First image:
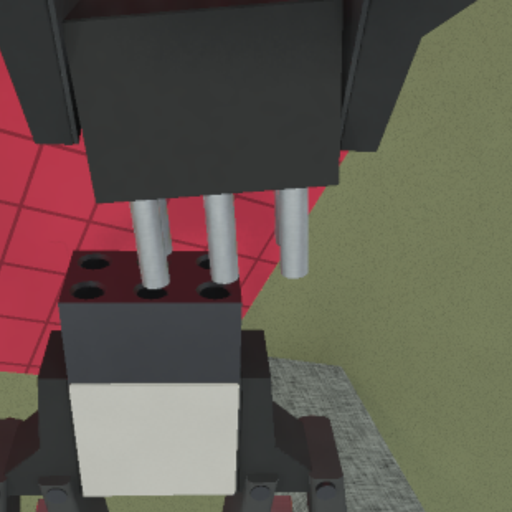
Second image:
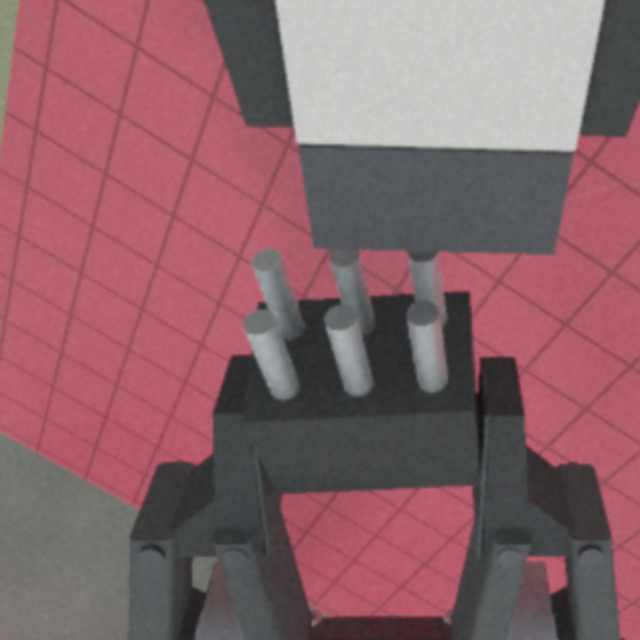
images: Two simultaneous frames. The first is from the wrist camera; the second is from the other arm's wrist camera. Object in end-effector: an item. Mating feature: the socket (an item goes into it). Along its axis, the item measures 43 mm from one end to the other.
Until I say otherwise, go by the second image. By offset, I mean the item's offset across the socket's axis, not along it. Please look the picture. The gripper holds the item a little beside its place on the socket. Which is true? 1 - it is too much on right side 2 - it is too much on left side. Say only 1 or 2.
2
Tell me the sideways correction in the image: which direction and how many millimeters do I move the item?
Right, 14.3 mm
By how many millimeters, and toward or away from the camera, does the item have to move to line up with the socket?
9.6 mm away from the camera.
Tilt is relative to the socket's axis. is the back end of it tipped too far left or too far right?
right
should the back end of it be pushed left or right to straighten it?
left
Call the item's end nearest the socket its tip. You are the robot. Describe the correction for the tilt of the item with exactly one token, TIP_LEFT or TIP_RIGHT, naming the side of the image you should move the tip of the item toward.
TIP_RIGHT
